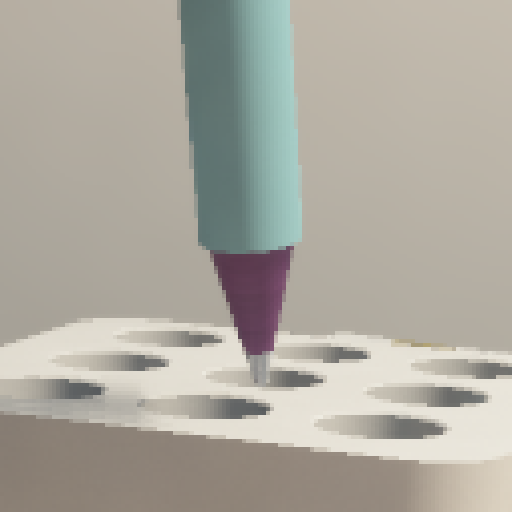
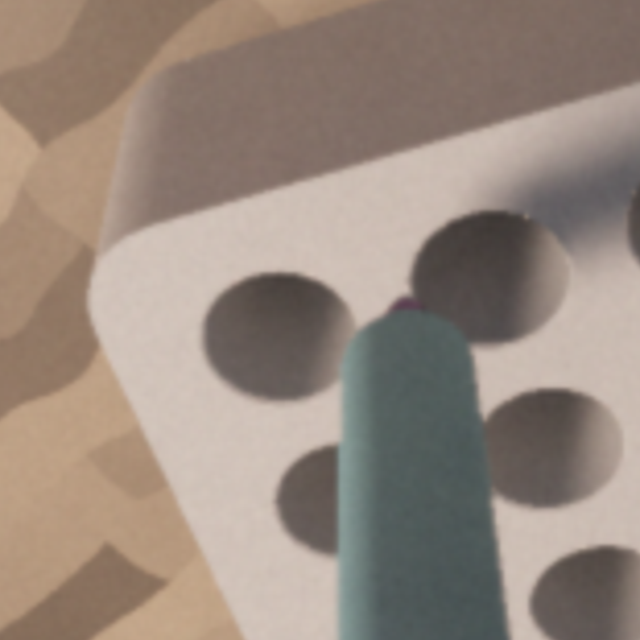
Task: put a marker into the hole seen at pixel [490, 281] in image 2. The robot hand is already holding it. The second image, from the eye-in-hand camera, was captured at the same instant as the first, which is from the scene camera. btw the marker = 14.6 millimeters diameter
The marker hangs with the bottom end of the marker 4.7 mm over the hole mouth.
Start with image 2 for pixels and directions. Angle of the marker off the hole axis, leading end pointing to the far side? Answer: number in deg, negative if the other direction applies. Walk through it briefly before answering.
If it were straight, the marker would be seen about 32° from end-on
It's seen about 22° from end-on
Its tail end leans 32 - 22 = 10° to the near side, so its leading end points to the far side
Answer: 10
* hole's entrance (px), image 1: (205, 405)
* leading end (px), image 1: (261, 384)
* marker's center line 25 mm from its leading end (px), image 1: (249, 211)
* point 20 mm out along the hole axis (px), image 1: (210, 268)
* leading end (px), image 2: (404, 298)
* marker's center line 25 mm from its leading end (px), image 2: (409, 386)
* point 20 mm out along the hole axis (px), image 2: (500, 376)
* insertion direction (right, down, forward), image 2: [0.00, -0.56, 0.83]
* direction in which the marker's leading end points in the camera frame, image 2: [0.00, -0.41, 0.91]
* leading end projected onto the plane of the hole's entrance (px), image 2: (403, 277)
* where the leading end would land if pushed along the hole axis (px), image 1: (259, 417)

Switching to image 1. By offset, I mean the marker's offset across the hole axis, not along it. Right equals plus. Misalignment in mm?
7.9 mm

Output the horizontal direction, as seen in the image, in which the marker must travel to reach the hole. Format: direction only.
left
